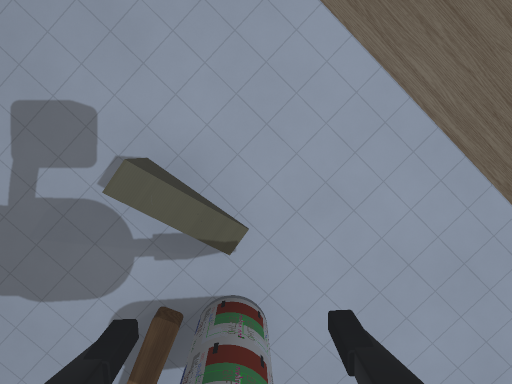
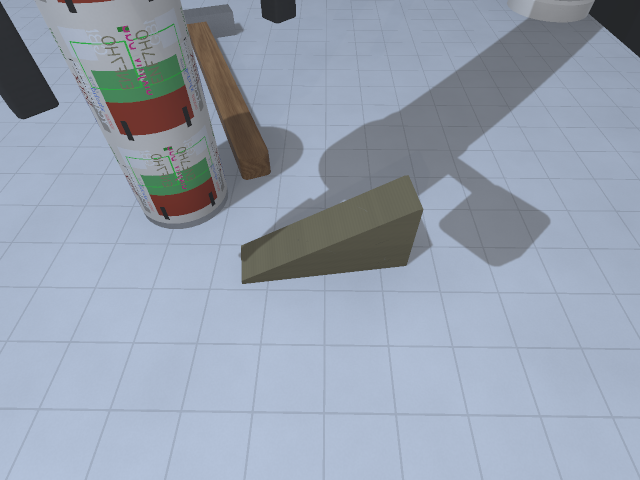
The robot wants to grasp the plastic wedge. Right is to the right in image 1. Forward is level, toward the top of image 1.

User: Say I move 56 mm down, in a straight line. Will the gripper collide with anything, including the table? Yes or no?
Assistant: No

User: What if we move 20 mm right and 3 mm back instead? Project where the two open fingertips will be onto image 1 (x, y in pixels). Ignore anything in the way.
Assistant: (189, 335) and (376, 327)

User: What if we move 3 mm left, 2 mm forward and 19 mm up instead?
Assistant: (112, 351) and (332, 341)
